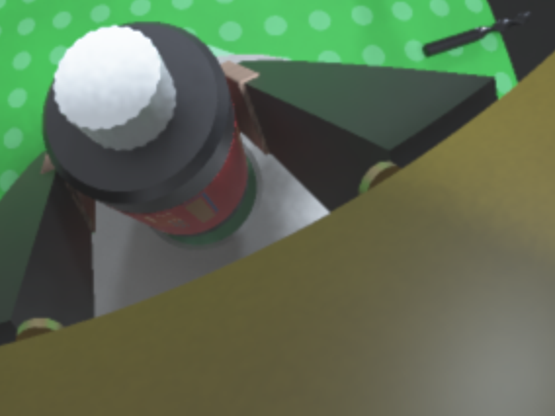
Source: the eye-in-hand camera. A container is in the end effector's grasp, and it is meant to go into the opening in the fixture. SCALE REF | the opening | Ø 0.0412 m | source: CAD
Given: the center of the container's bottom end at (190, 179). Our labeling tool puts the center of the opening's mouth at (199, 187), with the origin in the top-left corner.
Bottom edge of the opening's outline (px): (202, 244)
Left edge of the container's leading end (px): (139, 184)
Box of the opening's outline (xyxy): [143, 132, 256, 244]
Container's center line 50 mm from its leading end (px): (152, 132)
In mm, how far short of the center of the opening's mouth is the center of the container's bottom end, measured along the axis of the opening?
Hard to tell from nearly end-on: probably 0 to 17 mm. A side view would help.
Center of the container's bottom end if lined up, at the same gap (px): (196, 181)
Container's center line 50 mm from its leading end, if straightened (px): (161, 132)
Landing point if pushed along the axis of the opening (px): (193, 185)
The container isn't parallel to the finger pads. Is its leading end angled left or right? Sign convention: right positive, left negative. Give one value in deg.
6
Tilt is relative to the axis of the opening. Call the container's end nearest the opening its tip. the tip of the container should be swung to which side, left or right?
left
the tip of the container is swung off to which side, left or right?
right
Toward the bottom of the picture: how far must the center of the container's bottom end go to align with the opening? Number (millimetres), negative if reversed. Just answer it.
1.0
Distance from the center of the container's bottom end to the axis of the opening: 2.1 mm
